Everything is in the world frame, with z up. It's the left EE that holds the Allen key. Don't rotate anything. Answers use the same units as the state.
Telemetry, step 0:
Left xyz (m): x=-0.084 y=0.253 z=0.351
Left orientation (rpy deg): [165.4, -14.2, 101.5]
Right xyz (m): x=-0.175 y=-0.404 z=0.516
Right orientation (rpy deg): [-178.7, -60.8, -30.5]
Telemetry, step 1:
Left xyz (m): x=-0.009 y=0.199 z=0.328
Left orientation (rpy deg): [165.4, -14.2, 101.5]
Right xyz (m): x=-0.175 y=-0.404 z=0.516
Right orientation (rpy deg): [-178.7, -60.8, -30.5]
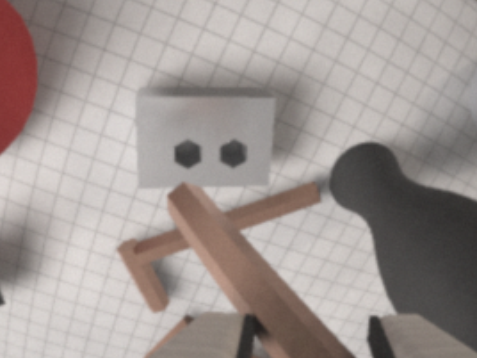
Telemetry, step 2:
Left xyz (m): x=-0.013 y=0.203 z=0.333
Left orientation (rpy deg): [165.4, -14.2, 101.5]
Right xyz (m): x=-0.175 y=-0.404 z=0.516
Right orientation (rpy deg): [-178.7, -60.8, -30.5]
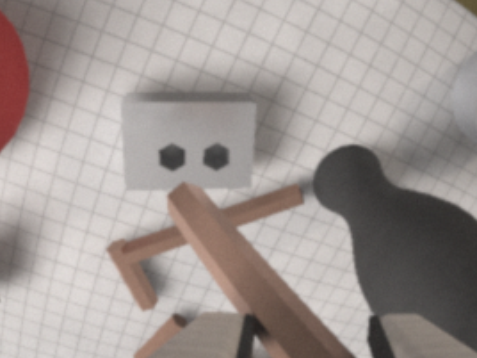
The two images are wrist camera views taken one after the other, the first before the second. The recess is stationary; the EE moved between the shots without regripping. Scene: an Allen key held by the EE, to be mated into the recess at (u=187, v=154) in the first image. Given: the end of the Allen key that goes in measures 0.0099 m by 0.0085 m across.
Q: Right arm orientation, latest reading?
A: [-178.7, -60.8, -30.5]
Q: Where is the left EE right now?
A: x=-0.013 y=0.203 z=0.333
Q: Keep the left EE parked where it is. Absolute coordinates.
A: x=-0.013 y=0.203 z=0.333
